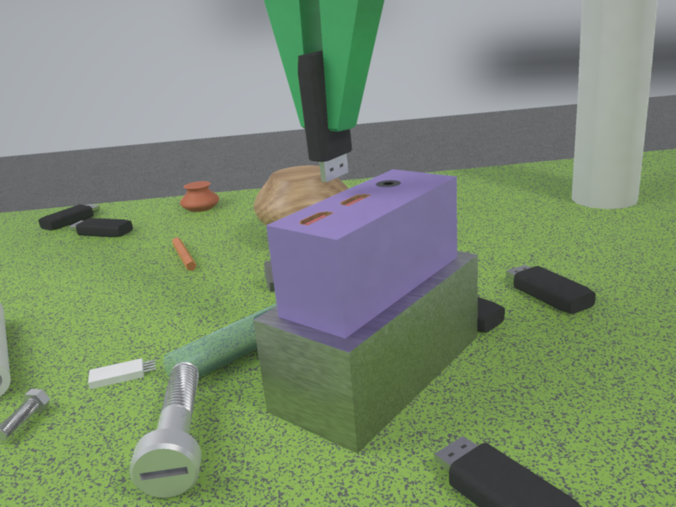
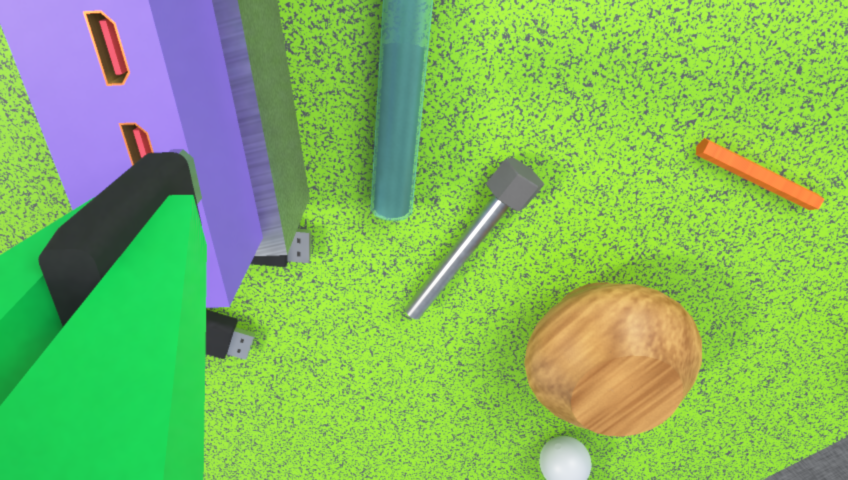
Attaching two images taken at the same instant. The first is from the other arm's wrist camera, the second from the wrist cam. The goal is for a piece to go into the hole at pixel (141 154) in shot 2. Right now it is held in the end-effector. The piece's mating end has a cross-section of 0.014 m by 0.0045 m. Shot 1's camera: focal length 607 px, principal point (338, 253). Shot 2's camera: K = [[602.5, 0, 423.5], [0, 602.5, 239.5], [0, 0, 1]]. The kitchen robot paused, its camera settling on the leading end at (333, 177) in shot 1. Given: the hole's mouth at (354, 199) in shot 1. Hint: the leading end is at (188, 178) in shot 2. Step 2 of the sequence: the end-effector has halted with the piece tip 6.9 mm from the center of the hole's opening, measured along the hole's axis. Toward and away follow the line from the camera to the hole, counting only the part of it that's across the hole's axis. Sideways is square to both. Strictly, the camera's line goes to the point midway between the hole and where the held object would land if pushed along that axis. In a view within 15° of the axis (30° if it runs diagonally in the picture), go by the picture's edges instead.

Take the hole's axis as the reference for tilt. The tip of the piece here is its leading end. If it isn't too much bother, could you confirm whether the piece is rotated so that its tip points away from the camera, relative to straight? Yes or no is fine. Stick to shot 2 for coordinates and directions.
Yes
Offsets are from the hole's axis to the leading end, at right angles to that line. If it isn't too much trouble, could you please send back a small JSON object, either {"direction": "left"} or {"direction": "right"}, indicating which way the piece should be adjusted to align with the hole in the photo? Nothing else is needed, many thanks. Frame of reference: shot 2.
{"direction": "left"}
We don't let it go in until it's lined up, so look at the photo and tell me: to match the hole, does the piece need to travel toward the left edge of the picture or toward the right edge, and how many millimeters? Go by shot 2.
Toward the left edge, 10.7 mm
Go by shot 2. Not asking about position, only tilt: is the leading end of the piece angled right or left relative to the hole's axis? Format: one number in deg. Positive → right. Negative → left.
1
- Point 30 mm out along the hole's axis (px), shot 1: (348, 123)
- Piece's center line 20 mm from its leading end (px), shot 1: (327, 128)
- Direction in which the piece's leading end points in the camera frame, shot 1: [0.11, 0.91, 0.40]
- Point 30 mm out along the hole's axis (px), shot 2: (76, 214)
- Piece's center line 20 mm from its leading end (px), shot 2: (152, 216)
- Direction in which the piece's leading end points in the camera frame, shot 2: [0.00, -0.47, 0.88]
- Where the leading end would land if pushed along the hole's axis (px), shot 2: (198, 166)
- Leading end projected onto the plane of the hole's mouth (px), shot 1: (334, 193)
